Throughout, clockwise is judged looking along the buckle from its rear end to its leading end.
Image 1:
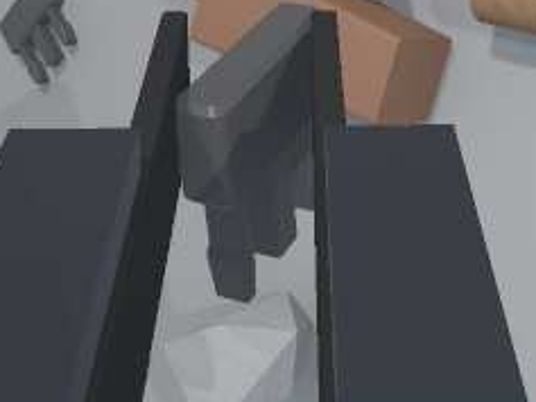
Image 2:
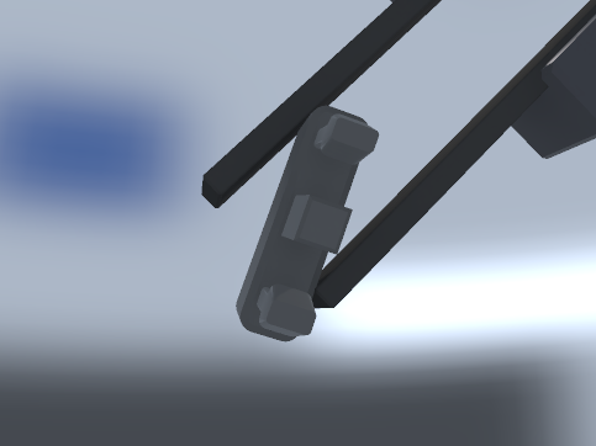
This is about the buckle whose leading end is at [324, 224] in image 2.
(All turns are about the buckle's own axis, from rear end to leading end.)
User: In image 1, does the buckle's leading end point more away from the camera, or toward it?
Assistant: away
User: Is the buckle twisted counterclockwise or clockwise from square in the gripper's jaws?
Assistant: clockwise
